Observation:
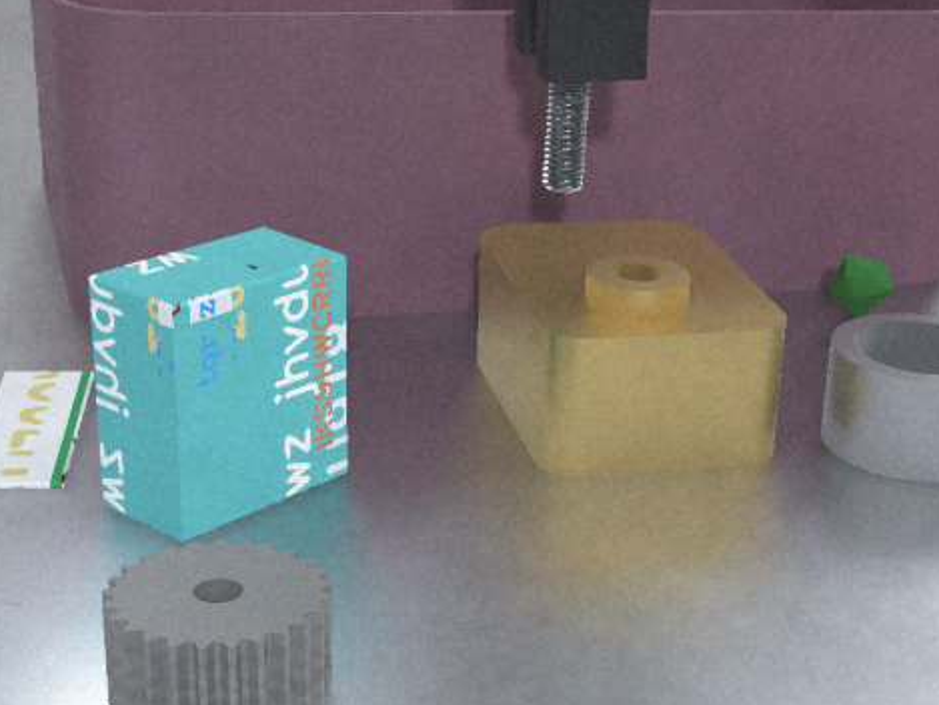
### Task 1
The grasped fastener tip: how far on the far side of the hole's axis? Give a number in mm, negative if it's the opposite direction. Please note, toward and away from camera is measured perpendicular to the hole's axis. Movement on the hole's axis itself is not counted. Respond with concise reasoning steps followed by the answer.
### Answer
Tip at [562, 186], hole at [638, 272]
Gap along the axis ≈ 5.7 mm
Pushed straight in, it lands at [561, 214]
Its miss has a component of 53.4 px farther from the camera
Scale that way ≈ 1.71 px/mm
Offset = 53.4 / 1.71 = 31.2 mm
Final answer: +31.2
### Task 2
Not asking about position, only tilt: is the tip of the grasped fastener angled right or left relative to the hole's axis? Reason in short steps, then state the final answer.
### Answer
Tip at [562, 186]
10 mm back along its center line: [566, 137]
If it were straight, that would be at [564, 136]
The difference has a component of 1.6 px right
At about 5.21 px/mm, that's 1.6 / 5.21 = 0.3 mm
Its rear end leans asin(0.3 / 10) = 2° that way, so its tip points left
Final answer: Left
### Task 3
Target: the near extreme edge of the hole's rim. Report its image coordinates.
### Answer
[638, 281]
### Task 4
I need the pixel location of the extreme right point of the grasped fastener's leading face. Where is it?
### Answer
[581, 188]
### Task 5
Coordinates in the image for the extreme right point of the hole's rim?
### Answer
[663, 274]
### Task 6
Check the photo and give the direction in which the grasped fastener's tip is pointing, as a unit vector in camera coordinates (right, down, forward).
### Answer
[-0.11, 0.88, 0.45]
